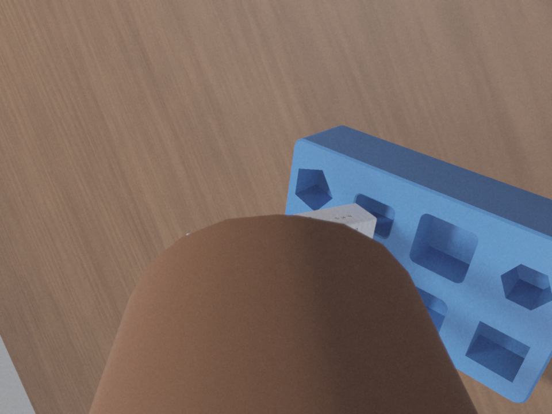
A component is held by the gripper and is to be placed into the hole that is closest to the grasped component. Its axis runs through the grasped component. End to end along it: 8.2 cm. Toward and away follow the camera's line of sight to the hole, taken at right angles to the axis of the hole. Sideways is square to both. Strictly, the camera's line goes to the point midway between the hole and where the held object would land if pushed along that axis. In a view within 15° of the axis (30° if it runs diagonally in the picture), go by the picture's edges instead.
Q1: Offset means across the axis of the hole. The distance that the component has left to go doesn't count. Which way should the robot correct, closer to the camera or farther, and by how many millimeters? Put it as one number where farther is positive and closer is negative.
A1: -1.2 mm
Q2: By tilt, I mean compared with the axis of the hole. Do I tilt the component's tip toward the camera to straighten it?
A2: No.
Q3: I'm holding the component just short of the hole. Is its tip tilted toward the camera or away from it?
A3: Toward the camera.
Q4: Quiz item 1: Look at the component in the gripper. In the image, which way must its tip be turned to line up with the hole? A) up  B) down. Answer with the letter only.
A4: A
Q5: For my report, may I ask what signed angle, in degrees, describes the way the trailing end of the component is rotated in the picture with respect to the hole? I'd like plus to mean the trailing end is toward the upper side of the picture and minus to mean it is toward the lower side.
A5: +16°
